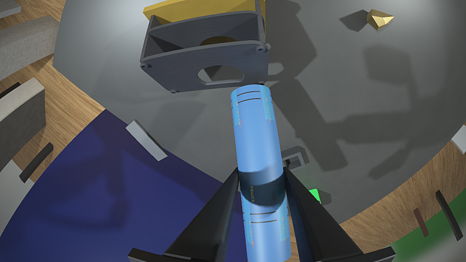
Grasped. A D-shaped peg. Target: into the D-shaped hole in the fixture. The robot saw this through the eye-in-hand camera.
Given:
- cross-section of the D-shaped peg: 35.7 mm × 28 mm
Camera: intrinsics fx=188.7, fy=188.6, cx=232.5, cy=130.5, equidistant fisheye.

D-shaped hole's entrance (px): [220, 77]
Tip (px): [250, 94]
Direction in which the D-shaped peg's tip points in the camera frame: [-0.10, -0.96, 0.27]
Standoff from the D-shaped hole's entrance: 8.4 mm
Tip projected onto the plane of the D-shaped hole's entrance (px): [249, 85]
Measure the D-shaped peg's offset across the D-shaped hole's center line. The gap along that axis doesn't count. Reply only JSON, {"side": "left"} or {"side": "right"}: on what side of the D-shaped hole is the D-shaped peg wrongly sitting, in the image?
{"side": "right"}
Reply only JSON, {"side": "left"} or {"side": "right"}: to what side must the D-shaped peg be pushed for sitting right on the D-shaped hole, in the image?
{"side": "left"}
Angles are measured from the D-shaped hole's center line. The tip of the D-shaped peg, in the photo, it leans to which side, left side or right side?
left
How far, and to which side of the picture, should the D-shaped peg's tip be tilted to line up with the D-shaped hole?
4.6° to the right
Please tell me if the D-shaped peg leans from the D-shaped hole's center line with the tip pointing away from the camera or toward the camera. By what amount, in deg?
Away, 4.8°
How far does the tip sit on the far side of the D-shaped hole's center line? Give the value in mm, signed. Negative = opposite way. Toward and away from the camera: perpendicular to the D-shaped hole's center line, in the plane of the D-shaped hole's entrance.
18.8
